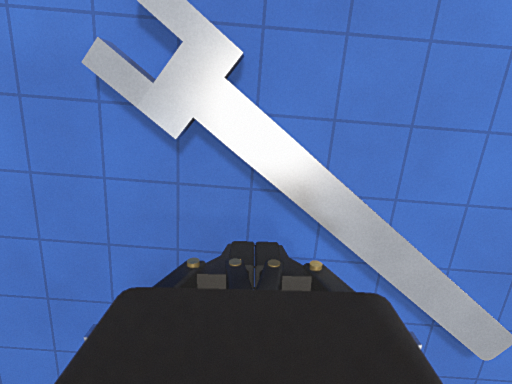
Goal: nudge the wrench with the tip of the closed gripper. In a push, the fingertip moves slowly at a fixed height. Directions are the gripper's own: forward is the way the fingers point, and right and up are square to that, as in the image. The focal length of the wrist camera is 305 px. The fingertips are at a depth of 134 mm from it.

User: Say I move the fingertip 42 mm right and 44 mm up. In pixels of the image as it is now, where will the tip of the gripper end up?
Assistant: (361, 169)

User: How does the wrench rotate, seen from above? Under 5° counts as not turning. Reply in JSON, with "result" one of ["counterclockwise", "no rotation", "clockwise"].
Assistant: {"result": "counterclockwise"}

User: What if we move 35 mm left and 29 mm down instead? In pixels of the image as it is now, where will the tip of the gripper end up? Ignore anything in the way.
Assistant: (178, 318)

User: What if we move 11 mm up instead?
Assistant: (255, 243)
